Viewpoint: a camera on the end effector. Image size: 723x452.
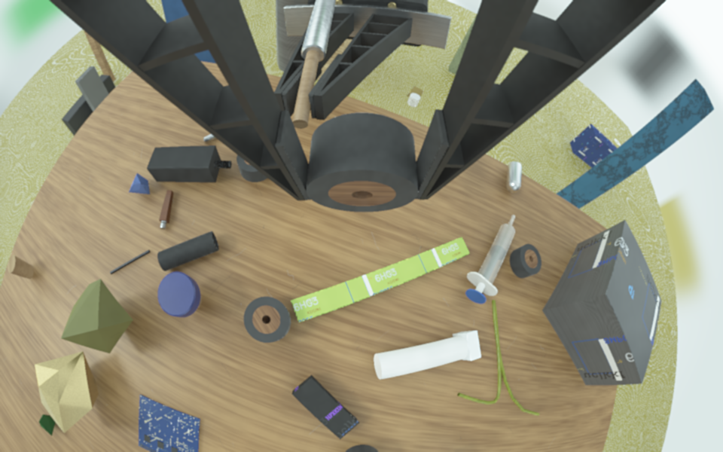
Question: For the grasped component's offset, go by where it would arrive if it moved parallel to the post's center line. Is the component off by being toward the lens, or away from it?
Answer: Away from the lens, 6 mm.

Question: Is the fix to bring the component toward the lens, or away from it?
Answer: Toward the lens, 6 mm.

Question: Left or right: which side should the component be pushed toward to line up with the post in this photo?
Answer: left
